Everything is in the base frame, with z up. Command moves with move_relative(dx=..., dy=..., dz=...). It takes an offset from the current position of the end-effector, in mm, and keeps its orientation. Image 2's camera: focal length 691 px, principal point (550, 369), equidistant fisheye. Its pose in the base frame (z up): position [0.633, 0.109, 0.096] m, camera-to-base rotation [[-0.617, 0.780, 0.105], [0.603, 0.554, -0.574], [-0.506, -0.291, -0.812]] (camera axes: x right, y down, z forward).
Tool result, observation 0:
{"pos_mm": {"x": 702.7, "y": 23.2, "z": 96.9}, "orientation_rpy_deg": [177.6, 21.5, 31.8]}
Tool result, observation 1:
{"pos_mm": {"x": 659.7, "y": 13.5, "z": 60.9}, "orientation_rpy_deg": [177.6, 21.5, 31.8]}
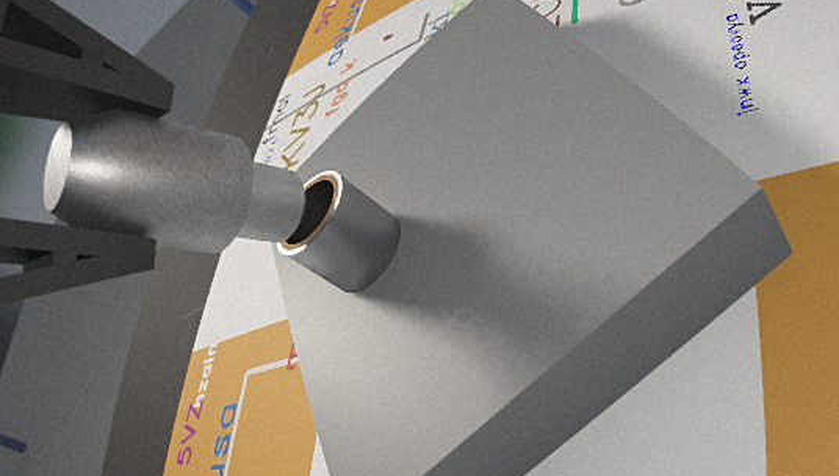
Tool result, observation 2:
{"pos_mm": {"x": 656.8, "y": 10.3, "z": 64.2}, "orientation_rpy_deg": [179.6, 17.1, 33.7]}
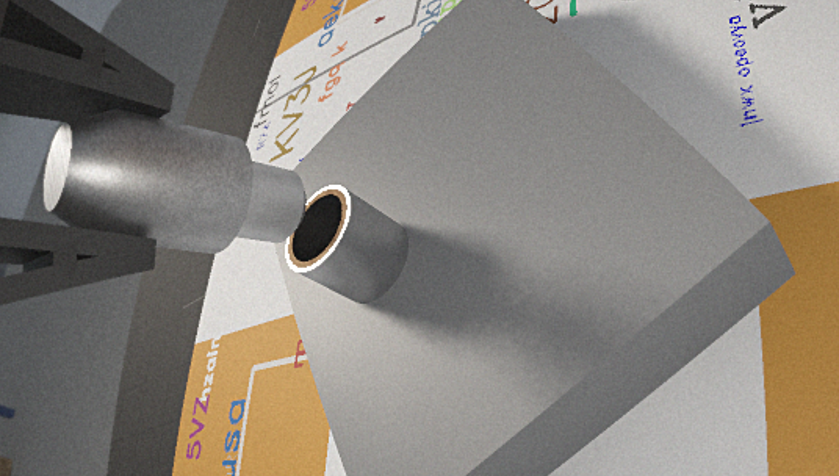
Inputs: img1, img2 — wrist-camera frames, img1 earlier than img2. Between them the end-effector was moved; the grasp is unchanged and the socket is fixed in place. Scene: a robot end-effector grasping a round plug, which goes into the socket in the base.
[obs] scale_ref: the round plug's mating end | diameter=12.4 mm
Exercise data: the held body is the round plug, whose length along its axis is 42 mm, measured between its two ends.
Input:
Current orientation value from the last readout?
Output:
[179.6, 17.1, 33.7]

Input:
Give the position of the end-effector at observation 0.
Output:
{"x": 702.7, "y": 23.2, "z": 96.9}

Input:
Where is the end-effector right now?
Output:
{"x": 656.8, "y": 10.3, "z": 64.2}
